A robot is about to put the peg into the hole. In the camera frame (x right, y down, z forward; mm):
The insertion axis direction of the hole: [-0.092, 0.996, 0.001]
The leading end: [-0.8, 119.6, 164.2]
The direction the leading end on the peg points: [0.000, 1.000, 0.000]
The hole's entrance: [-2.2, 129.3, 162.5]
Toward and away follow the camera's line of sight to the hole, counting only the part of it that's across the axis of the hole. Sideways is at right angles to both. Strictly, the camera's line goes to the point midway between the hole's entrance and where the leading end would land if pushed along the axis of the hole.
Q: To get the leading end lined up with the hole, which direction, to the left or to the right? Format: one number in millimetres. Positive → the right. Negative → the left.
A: -0.4
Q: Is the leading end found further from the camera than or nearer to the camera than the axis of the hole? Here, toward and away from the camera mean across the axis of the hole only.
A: Further
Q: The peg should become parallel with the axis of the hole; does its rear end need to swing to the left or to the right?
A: Right
